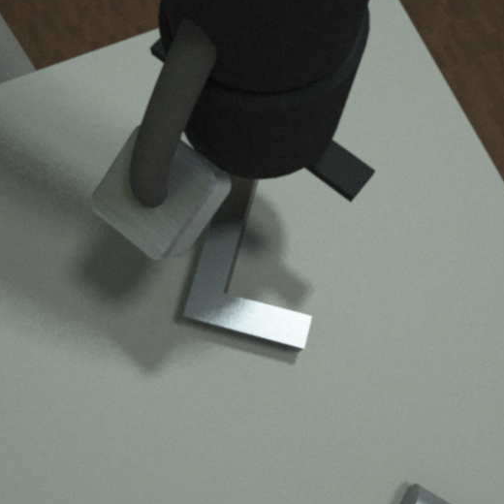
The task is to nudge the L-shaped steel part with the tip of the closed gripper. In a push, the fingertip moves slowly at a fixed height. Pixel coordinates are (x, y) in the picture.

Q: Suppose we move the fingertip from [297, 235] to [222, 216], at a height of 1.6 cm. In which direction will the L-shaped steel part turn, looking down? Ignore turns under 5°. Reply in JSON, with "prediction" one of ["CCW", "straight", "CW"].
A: {"prediction": "CCW"}
